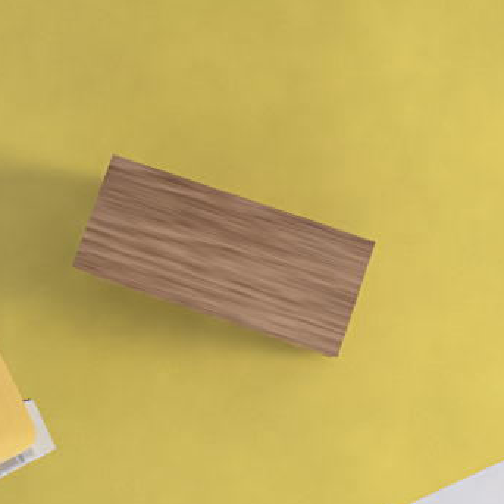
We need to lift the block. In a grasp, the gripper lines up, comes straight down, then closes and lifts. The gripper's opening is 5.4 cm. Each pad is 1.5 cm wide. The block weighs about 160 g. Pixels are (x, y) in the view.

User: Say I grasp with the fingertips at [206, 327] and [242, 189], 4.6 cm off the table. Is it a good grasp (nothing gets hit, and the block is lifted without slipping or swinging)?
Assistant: Yes
